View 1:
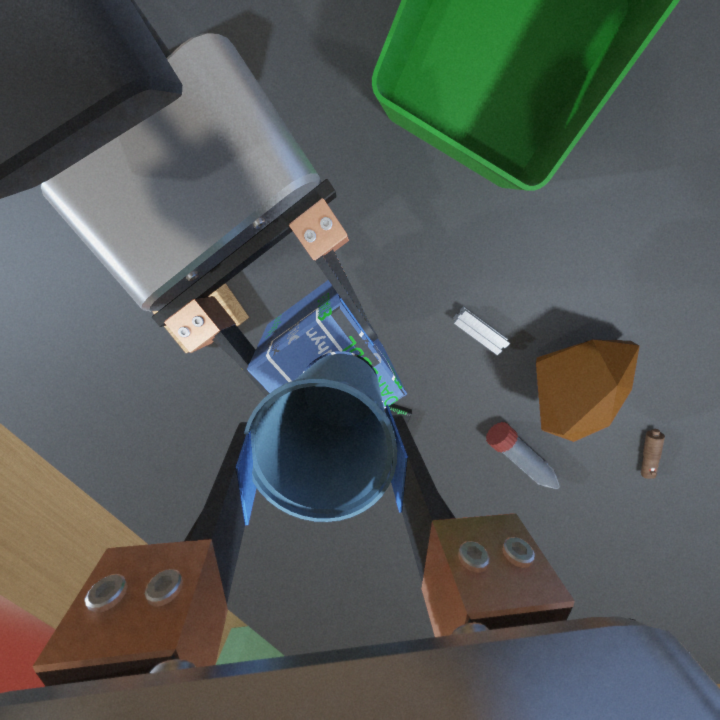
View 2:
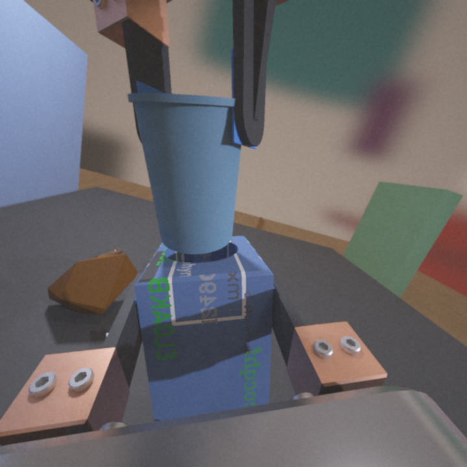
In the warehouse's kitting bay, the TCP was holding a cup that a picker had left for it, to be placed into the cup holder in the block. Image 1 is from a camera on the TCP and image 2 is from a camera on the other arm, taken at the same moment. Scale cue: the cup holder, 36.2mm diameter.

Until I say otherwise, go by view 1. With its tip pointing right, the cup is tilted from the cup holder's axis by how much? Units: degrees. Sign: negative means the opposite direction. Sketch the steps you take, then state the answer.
Tip at (341, 391)
50 mm back along its center line: (322, 445)
If it were straight, that would be at (352, 476)
The difference has a component of 25.9 px left
At about 3.55 px/mm, that's 25.9 / 3.55 = 7.3 mm
Its tail end leans asin(7.3 / 50) = 8° that way, so its tip points right
Answer: 8
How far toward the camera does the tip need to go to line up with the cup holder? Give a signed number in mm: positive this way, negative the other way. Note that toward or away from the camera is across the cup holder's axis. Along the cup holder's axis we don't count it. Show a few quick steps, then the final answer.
View 1: tip at (341, 391), cup holder at (339, 388)
View 2: tip at (197, 234), cup holder at (202, 249)
Let g be the gap along the axis, d the offset away from view 1's camera, and s the offset to the right in view 1
s ≈ 0.5 mm
In view 1 it looks 1.5 mm out along the axis: 0.48 g + 0.88 d = 1.5
In view 2 it looks 7.2 mm out along the axis: 0.95 g + 0.27 d + 0.16 s = 7.2
Solving: g = 8.3 mm, d = -2.8 mm
Answer: -2.8
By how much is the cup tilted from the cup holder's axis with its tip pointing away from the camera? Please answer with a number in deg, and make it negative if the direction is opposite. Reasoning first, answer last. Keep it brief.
Tip at (341, 391)
50 mm back along its center line: (322, 445)
If it were straight, that would be at (352, 476)
The difference has a component of 30.3 px toward the camera
At about 2.78 px/mm, that's 30.3 / 2.78 = 10.9 mm
Its tail end leans asin(10.9 / 50) = 13° that way, so its tip points away from the camera
Answer: 13
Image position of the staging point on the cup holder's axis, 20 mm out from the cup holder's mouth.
(342, 412)
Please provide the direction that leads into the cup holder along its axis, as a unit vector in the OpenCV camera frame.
[-0.11, -0.41, 0.91]
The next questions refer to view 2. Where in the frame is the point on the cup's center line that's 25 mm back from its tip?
(195, 182)
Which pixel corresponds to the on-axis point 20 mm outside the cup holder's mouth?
(199, 209)
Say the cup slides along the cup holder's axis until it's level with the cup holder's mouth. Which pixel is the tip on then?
(198, 250)
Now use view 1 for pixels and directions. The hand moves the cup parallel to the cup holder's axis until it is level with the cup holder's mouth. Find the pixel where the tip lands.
(339, 382)
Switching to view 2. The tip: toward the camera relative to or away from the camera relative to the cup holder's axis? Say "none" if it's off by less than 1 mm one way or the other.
toward
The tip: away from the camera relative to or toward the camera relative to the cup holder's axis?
toward
